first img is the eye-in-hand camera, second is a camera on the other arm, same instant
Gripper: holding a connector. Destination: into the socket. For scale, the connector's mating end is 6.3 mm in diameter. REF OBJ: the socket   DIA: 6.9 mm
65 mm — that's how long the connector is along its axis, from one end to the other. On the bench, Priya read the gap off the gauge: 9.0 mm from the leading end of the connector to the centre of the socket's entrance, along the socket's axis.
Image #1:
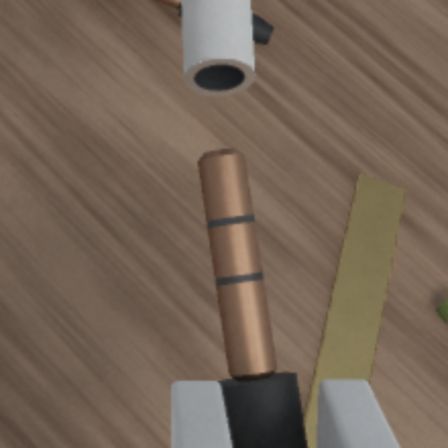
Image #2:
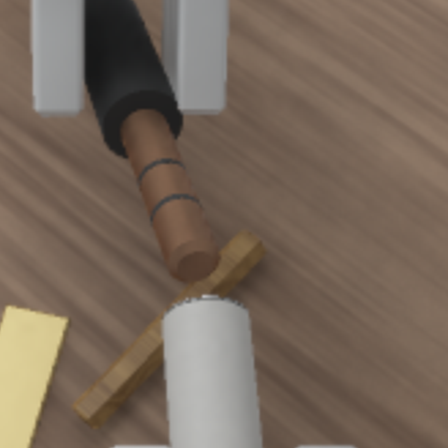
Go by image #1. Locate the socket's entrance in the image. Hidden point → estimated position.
[219, 77]
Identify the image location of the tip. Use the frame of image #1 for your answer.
[220, 151]
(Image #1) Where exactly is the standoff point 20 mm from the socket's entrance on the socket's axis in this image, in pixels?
[225, 214]
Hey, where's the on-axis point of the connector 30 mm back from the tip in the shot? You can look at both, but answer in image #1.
[254, 378]
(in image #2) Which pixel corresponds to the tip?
[195, 266]
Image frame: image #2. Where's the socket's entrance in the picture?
[205, 318]
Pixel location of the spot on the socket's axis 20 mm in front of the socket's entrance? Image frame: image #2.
[192, 168]
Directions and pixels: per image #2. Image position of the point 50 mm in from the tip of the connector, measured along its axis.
[114, 50]
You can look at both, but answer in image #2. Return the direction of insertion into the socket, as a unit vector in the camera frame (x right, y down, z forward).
[0.02, 0.85, -0.53]
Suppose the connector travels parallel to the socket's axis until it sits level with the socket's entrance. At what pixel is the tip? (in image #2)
[201, 335]
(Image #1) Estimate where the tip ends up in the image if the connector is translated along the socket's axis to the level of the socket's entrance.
[217, 93]
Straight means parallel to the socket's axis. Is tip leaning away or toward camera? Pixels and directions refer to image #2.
toward
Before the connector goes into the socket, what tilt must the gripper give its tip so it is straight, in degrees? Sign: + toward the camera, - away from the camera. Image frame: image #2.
-19°
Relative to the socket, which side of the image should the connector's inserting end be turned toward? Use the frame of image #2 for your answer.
Left
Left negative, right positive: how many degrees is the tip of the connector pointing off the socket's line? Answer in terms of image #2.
11°
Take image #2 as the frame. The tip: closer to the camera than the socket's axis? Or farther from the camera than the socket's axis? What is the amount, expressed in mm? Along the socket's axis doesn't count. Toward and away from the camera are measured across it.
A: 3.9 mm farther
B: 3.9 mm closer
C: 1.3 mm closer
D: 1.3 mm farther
A
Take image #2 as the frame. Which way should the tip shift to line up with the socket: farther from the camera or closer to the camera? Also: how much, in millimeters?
closer, 3.9 mm
